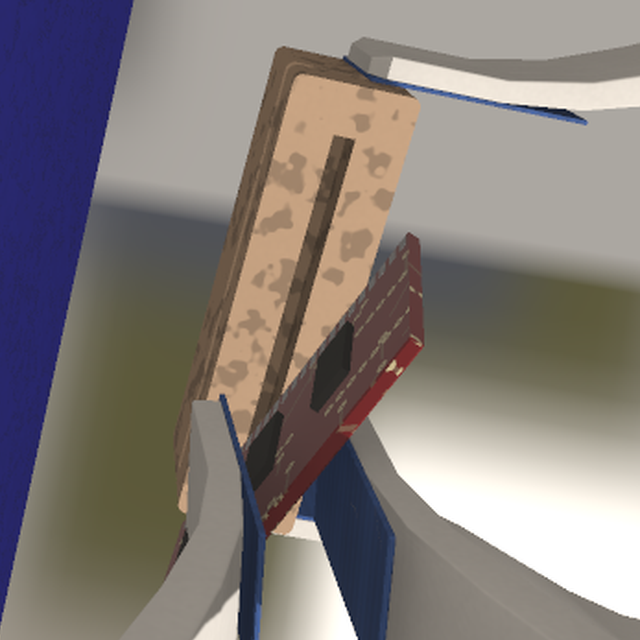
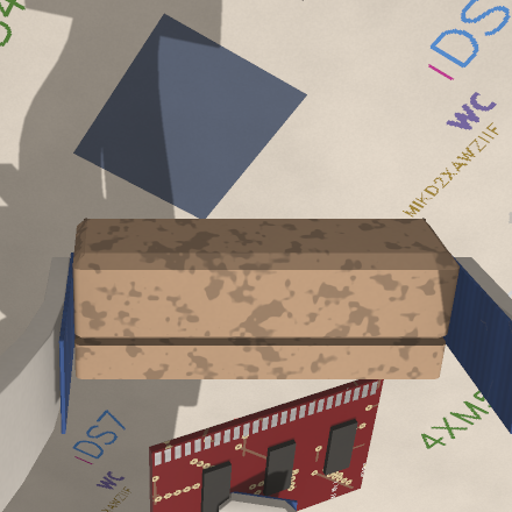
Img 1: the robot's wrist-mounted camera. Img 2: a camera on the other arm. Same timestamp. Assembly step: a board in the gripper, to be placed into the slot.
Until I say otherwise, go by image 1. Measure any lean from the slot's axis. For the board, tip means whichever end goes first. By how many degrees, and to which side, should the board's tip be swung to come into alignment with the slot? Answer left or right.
10 degrees, left
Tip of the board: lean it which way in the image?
Left
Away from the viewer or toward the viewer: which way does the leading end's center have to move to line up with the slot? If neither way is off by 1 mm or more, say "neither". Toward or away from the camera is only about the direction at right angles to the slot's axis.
Toward
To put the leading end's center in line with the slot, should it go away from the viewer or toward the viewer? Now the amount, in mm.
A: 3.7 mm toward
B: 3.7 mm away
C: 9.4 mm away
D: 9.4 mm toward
A
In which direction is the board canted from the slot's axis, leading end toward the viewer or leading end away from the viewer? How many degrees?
4° away
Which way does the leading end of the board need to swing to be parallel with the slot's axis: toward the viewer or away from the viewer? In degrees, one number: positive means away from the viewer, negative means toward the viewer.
-4
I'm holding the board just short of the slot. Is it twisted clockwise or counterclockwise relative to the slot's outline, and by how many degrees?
Clockwise, 19 degrees.
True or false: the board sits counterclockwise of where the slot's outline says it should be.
False.
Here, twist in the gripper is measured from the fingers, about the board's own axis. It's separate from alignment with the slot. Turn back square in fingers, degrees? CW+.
-31°
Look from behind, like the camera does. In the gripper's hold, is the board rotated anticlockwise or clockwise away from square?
It's rotated clockwise by 31 degrees.
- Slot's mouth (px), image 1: (293, 316)
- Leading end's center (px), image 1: (294, 388)
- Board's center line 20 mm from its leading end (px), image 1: (281, 457)
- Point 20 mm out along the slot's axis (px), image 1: (313, 375)
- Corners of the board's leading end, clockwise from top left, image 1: (405, 234), (417, 242), (194, 526), (184, 519)
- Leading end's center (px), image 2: (270, 410)
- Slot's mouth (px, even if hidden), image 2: (251, 350)
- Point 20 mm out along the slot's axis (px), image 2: (245, 436)
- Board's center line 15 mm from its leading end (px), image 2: (265, 460)
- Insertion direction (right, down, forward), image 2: [0.00, -0.92, -0.40]
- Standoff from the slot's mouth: 13.9 mm
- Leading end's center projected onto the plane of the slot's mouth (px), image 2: (276, 349)
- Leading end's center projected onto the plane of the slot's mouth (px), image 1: (282, 346)
